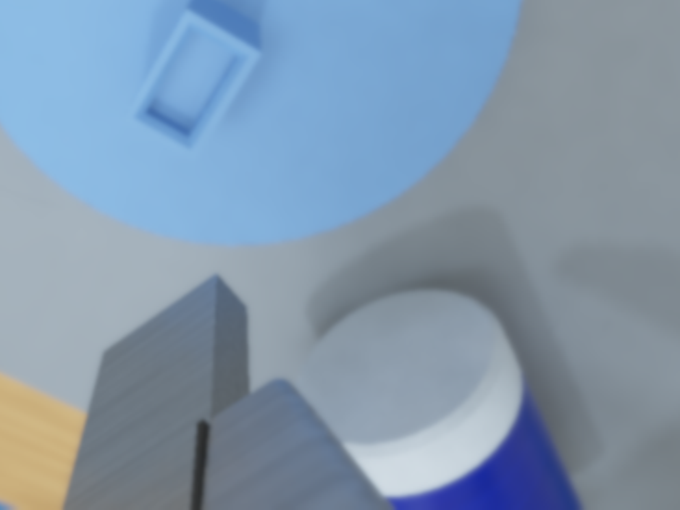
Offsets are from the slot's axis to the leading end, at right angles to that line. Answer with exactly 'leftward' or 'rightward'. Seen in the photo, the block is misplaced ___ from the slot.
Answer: rightward

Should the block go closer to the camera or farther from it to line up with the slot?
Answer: Closer

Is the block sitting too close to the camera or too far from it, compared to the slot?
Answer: Too far

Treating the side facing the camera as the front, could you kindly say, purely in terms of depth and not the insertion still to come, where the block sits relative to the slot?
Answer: Behind it

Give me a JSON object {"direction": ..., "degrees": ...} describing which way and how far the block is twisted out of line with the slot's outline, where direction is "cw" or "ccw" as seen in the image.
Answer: {"direction": "cw", "degrees": 21.5}

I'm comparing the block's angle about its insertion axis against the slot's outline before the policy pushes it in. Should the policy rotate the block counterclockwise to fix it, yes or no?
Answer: Yes.

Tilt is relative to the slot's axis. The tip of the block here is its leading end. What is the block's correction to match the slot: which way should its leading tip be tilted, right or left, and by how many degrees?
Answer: Right, 1.7 degrees

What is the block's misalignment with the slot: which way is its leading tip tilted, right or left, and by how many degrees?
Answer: Left, 1.7 degrees

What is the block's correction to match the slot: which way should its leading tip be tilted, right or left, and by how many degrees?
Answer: Right, 1.7 degrees
